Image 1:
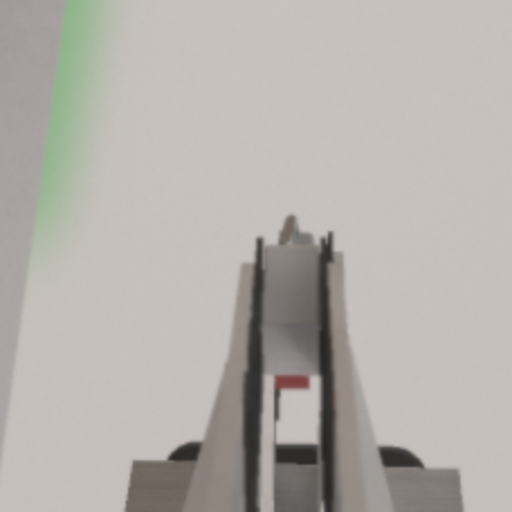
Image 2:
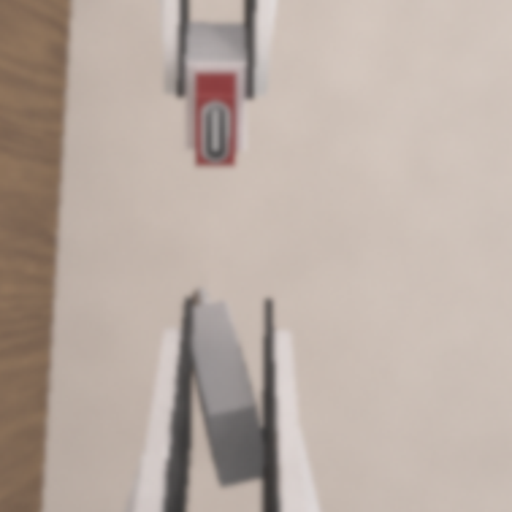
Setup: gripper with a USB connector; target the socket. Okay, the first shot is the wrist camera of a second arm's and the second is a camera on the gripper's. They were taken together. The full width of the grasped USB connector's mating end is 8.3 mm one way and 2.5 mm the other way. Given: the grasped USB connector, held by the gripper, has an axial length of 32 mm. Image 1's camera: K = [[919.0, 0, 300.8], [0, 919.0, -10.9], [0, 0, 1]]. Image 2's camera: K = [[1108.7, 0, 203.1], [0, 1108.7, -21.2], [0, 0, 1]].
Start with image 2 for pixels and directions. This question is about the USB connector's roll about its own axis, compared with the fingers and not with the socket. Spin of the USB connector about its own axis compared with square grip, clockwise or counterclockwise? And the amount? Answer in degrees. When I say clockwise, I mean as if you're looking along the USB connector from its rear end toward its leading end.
9.5 degrees counterclockwise

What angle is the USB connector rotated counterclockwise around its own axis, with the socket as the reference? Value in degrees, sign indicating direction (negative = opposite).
+8.9

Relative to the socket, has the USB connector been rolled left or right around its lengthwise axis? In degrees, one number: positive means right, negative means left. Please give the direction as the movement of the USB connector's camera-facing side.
-8.9

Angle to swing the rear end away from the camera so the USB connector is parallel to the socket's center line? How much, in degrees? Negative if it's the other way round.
+6.3

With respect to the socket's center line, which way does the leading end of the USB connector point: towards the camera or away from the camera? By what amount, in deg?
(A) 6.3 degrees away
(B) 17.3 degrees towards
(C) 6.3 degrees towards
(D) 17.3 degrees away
A

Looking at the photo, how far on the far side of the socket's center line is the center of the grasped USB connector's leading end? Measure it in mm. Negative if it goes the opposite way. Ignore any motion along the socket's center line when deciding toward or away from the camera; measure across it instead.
+29.5

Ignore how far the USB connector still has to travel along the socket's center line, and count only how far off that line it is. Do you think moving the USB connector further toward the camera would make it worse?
No

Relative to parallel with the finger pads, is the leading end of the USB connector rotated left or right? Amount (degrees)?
10.2 degrees left

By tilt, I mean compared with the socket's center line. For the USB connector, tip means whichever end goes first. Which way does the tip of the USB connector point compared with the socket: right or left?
Left

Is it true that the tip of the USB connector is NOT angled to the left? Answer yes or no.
no
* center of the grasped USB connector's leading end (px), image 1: (288, 228)
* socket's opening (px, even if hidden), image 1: (293, 358)
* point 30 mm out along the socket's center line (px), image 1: (294, 435)
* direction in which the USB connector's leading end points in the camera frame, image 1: [-0.15, -0.83, -0.54]
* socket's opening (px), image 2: (215, 132)
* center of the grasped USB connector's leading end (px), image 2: (203, 310)
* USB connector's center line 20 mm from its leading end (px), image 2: (223, 388)
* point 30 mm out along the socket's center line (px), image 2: (215, 250)
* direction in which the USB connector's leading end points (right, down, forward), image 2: [-0.14, -0.24, 0.96]
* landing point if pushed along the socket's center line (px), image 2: (203, 302)
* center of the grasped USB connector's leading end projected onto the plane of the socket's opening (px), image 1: (288, 222)

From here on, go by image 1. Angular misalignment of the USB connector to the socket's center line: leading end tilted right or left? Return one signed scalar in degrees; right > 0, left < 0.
-8.2

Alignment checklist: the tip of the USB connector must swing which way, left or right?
right

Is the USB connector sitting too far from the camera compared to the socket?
Yes
